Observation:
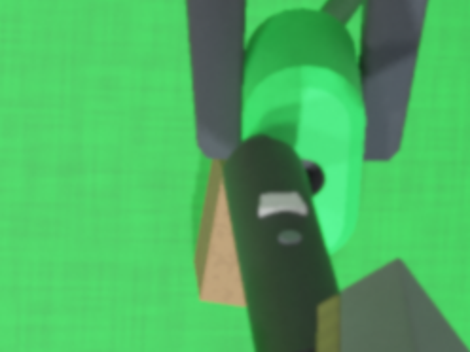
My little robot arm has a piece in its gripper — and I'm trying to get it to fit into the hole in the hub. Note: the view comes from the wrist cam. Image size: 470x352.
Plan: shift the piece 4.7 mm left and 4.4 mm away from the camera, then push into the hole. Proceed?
Not yet. That move goes the wrong way. Tilt the piece's back end 6° left and 4° away from the camera, pivoting on its tip. Shift the piece 4.7 mm right and 4.4 mm away from the camera. Then slide it straight in.
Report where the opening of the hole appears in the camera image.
(301, 179)
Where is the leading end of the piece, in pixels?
(257, 152)
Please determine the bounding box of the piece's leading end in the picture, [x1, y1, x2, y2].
[236, 132, 279, 171]
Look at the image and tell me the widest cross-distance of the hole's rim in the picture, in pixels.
48
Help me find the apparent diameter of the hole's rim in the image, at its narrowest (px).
41
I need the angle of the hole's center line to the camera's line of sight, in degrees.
33
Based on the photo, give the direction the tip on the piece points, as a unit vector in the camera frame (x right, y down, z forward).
[-0.16, -0.32, 0.93]
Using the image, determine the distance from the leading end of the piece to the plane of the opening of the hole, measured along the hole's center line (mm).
1.0
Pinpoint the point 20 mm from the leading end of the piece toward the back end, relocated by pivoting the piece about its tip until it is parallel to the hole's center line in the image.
(258, 260)
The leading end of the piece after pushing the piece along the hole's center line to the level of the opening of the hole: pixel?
(257, 147)
